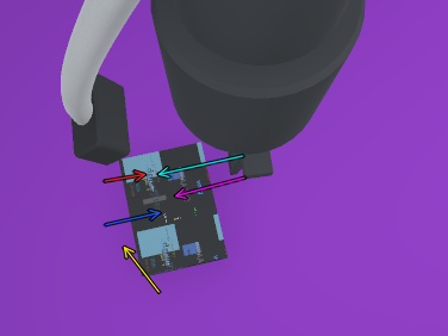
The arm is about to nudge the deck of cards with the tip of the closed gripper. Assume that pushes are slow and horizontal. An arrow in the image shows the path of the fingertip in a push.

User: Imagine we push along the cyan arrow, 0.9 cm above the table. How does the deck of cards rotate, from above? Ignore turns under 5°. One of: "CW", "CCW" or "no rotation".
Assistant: CCW
